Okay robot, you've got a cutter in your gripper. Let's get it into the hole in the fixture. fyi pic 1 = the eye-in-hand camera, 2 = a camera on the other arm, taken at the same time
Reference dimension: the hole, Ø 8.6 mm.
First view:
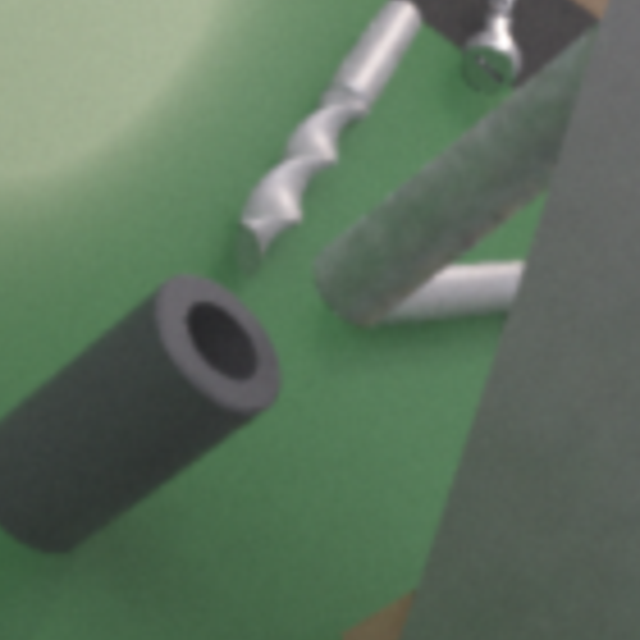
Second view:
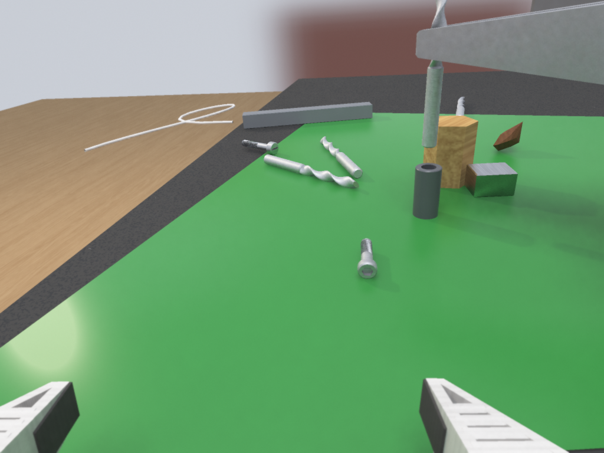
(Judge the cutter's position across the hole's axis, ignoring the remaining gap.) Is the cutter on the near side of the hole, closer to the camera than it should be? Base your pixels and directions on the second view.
No

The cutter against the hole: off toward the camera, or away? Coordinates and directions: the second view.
away

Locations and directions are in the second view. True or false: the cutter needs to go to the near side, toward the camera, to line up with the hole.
True
